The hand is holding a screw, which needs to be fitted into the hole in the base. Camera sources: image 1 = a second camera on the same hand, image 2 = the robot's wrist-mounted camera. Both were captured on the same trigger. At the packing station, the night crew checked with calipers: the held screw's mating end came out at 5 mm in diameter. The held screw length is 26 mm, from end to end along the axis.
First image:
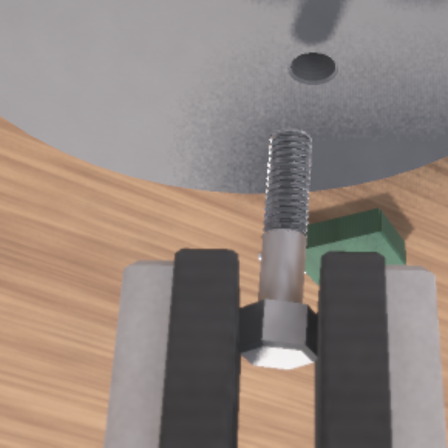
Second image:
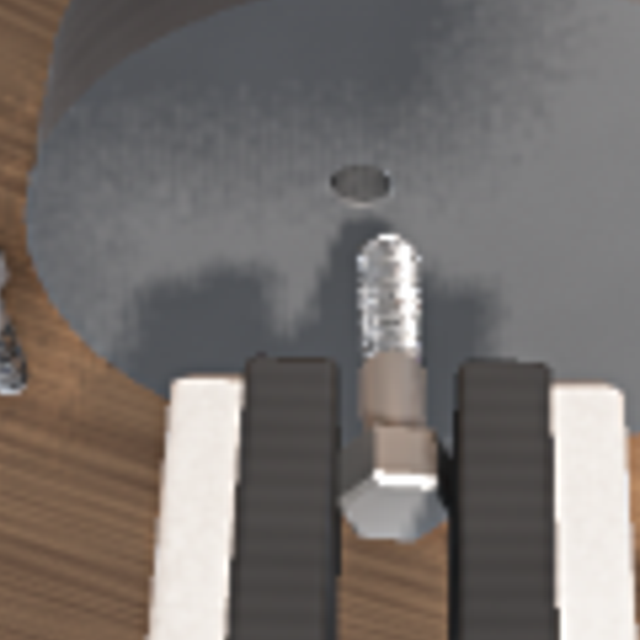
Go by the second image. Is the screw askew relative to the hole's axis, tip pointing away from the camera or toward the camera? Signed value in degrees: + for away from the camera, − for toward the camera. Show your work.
Tip at (387, 255)
20 mm back along its center line: (394, 448)
If it were straight, that would be at (382, 471)
The difference has a component of 20.4 px toward the camera
At about 6.23 px/mm, that's 20.4 / 6.23 = 3.3 mm
Its rear end leans asin(3.3 / 20) = 9° that way, so its tip points away from the camera
Answer: 9
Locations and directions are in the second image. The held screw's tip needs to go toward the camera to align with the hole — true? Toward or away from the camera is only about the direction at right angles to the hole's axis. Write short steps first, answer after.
The second image: tip at (387, 255), hole at (361, 186)
The first image: tip at (291, 137), hole at (313, 69)
Let g be the gap along the axis, d the offset away from the second image's camera, and s the offset to the right in the second image
s ≈ 2.4 mm
In the second image it looks 5.6 mm out along the axis: 0.8 g + 0.6 d - 0.01 s = 5.6
In the first image it looks 7.9 mm out along the axis: 0.77 g - 0.64 d - 0.03 s = 7.9
Solving: g = 8.6 mm, d = -2.1 mm
Answer: no
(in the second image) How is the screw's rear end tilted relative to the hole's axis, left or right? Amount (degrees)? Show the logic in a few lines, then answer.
Tip at (387, 255)
20 mm back along its center line: (394, 448)
If it were straight, that would be at (382, 471)
The difference has a component of 11.1 px right
At about 13.28 px/mm, that's 11.1 / 13.28 = 0.8 mm
Its rear end leans asin(0.8 / 20) = 2° that way, so its tip points left
Answer: right, 2°
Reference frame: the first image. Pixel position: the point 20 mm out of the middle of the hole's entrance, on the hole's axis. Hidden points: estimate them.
(312, 211)
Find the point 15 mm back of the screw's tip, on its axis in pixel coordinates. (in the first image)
(283, 259)
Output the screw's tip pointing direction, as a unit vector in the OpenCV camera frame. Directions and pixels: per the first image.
[0.06, -0.87, 0.50]
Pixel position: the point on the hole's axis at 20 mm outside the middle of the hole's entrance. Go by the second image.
(354, 388)
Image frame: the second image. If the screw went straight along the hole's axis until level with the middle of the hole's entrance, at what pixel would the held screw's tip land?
(389, 172)
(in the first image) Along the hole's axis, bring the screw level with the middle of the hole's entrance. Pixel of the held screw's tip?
(292, 79)
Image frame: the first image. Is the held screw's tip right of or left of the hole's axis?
left
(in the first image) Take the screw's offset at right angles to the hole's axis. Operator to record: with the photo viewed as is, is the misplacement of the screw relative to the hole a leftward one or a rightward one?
Leftward
